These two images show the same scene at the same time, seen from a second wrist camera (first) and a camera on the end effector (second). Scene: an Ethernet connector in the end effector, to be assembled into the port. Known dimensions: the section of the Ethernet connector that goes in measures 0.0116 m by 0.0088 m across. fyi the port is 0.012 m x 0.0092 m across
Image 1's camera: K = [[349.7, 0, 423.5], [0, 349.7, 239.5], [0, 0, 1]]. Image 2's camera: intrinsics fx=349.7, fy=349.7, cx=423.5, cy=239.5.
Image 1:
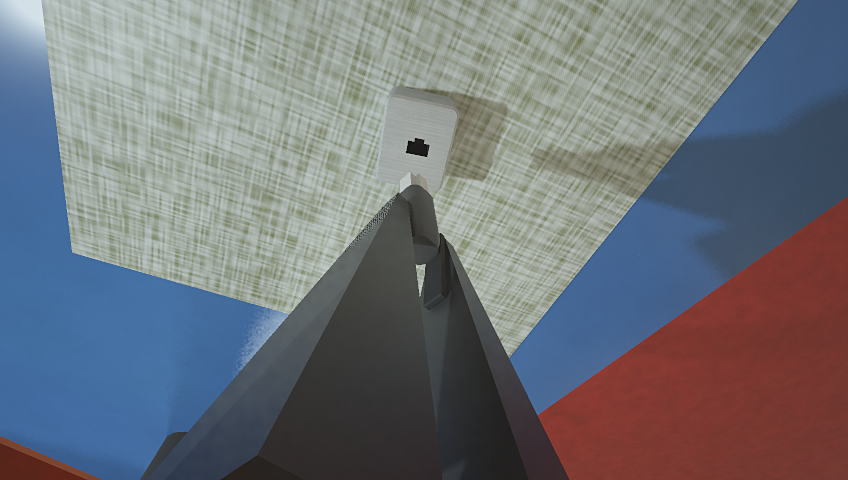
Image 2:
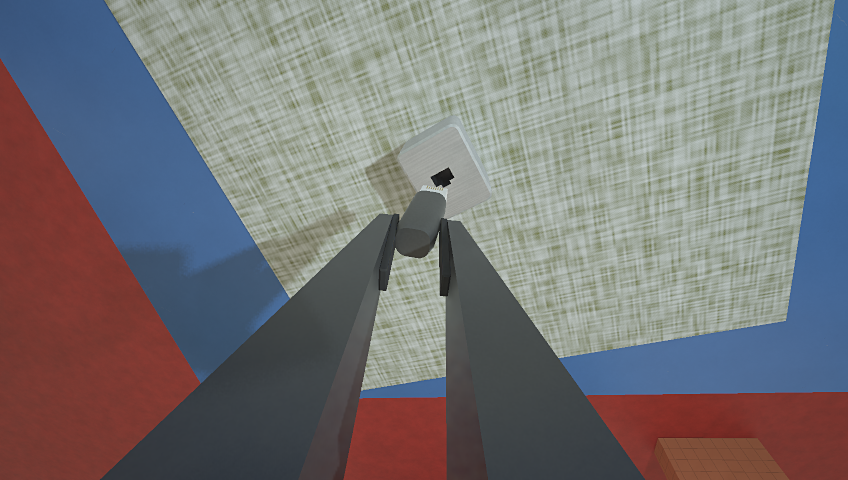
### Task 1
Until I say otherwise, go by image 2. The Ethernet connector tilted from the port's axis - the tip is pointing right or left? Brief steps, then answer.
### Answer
Tip at (434, 193)
50 mm back along its center line: (412, 242)
If it were straight, that would be at (425, 245)
The difference has a component of 13.3 px left
At about 2.94 px/mm, that's 13.3 / 2.94 = 4.5 mm
Its tail end leans asin(4.5 / 50) = 5° that way, so its tip points right
=> right
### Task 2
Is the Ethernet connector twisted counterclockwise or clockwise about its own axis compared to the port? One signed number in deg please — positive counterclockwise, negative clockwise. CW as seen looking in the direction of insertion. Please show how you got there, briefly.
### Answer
Across its tip, its midline runs from (422, 191) to (447, 195)
Matched to the port, that would run from (424, 198) to (445, 188)
So it's rolled about 35° clockwise
=> -35
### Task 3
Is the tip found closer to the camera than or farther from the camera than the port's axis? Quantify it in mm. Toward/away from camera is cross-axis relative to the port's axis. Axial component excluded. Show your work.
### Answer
Image 2: tip at (434, 193), port at (442, 177)
Image 1: tip at (413, 184), port at (417, 148)
Let g be the gap along the axis, d the offset away from image 2's camera, and s the offset to the right in image 2
s ≈ -2.6 mm
In image 2 it looks 7.8 mm out along the axis: 0.31 g + 0.95 d + 0.02 s = 7.8
In image 1 it looks 15.7 mm out along the axis: 0.29 g - 0.66 d - 0.7 s = 15.7
Solving: g = 38.3 mm, d = -4.2 mm
=> 4.2 mm closer
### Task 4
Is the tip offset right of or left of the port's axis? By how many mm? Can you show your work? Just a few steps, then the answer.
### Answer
Tip at (434, 193), port at (442, 177)
Gap along the axis ≈ 38.2 mm
Pushed straight in, it lands at (438, 169)
Its miss has a component of 4.6 px left
Scale that way ≈ 1.77 px/mm
Offset = 4.6 / 1.77 = 2.6 mm
=> 2.6 mm left
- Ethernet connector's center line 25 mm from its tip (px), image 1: (416, 212)
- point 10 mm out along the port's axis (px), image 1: (417, 154)
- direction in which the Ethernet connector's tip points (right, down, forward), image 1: [-0.06, -0.58, 0.81]
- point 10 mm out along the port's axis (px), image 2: (441, 183)
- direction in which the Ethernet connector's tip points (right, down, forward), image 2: [0.18, -0.45, 0.87]
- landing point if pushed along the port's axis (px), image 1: (415, 157)
